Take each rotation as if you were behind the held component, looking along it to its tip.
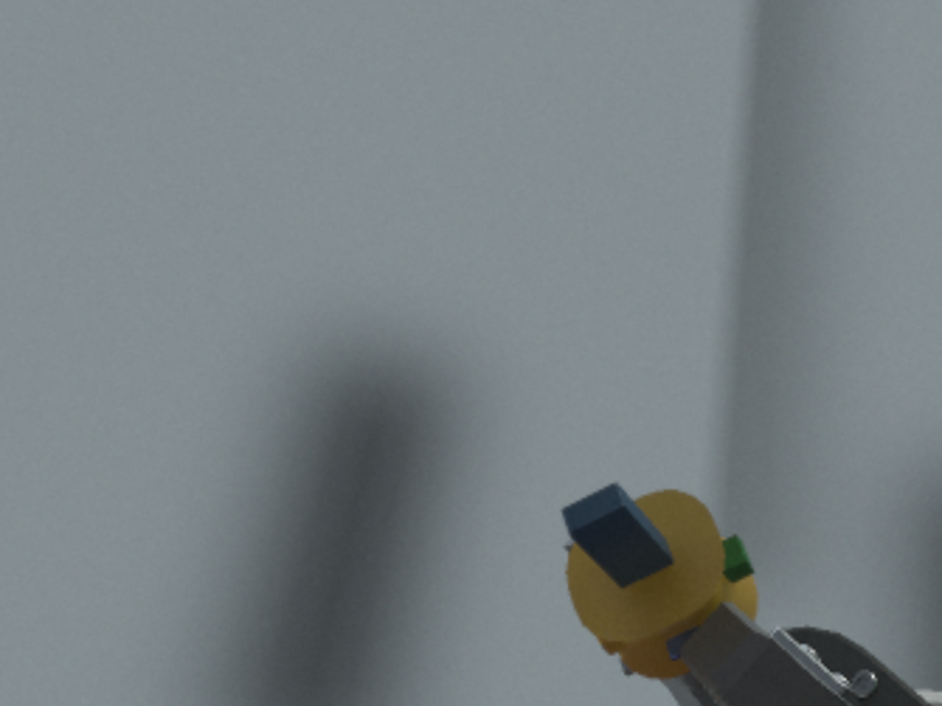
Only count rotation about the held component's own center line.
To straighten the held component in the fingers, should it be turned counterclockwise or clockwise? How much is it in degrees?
Clockwise, 25°

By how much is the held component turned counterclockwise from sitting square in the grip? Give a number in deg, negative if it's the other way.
25
